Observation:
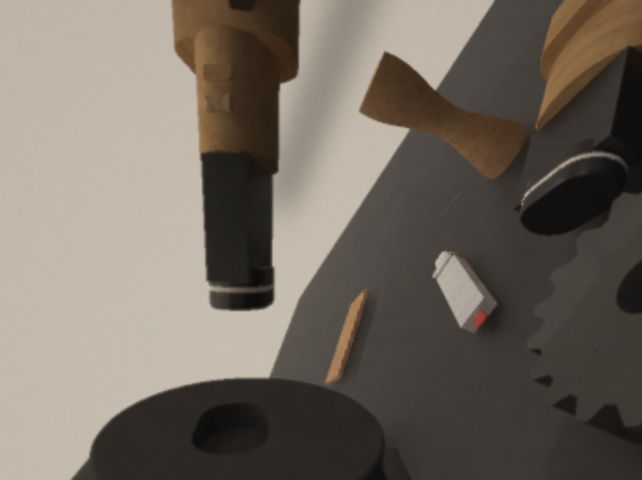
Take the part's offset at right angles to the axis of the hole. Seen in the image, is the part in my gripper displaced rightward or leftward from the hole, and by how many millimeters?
Rightward, 4.0 mm
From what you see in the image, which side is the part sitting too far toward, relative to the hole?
The right
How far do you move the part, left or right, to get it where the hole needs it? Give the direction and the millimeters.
4.0 mm left
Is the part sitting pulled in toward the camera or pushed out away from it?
Pushed out away from the camera, 30.3 mm.
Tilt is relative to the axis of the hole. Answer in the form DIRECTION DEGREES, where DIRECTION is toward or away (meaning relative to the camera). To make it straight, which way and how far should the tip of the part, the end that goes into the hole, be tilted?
away 2
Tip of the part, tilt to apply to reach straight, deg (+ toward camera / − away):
-2°
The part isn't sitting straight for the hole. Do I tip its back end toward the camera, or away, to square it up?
Toward
